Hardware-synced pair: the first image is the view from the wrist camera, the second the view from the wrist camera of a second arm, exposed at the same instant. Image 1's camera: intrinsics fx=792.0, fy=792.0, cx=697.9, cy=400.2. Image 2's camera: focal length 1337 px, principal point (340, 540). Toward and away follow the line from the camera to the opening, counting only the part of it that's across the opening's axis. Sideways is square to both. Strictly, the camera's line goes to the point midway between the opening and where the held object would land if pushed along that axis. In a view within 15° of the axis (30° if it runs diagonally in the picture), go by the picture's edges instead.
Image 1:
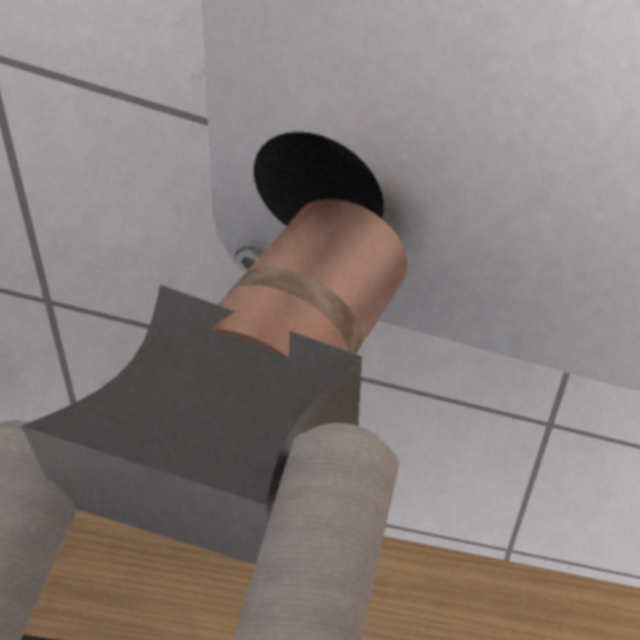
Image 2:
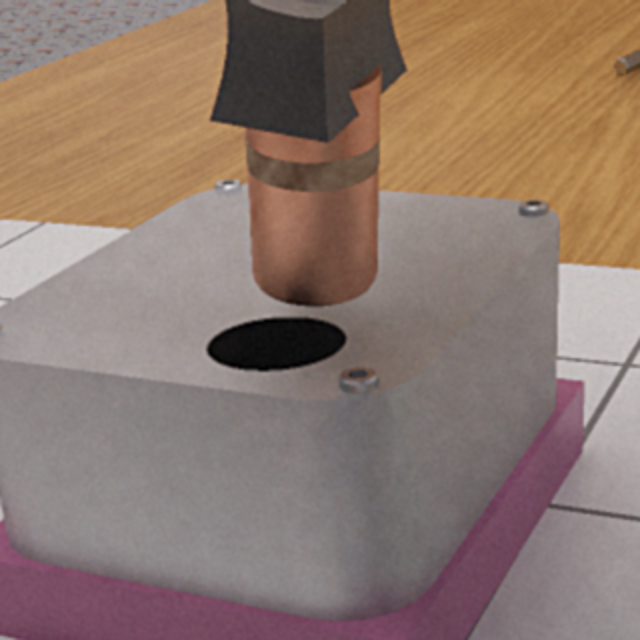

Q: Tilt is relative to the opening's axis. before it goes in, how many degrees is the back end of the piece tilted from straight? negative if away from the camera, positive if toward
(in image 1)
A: -9.1°
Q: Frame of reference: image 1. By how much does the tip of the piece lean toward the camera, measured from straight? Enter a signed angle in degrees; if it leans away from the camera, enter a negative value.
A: 9.1°
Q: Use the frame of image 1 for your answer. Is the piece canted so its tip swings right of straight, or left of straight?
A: Right
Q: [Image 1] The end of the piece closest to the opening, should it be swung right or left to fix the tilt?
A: It should be swung left.
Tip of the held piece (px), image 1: (354, 245)
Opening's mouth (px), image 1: (319, 191)
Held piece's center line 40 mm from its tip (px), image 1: (183, 470)
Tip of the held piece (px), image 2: (315, 276)
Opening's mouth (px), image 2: (276, 342)
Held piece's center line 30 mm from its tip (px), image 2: (311, 36)
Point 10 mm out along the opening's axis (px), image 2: (269, 265)
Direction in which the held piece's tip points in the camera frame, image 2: [0.00, 0.76, 0.64]
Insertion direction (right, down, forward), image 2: [0.07, 0.86, 0.51]
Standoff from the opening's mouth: 6.4 mm
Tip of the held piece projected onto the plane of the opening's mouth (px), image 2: (318, 324)
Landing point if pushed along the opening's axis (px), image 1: (368, 221)
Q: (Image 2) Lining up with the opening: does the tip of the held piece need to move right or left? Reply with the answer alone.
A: Left
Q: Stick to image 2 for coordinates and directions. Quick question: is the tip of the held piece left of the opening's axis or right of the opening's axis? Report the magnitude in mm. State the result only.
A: Right, 5.5 mm
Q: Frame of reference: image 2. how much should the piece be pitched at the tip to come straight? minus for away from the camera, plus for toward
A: +9.5°
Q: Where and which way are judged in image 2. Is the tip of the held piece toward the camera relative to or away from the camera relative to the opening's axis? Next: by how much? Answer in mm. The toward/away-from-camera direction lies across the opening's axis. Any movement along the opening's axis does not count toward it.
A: Away, 4.9 mm
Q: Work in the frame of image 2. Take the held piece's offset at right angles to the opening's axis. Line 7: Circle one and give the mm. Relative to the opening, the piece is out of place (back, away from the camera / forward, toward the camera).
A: Back, away from the camera, 4.9 mm
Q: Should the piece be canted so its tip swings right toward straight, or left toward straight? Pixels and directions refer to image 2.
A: Right
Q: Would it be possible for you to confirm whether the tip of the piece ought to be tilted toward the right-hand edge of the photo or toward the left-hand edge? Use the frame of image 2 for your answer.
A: It ought to be tilted toward the right-hand edge.
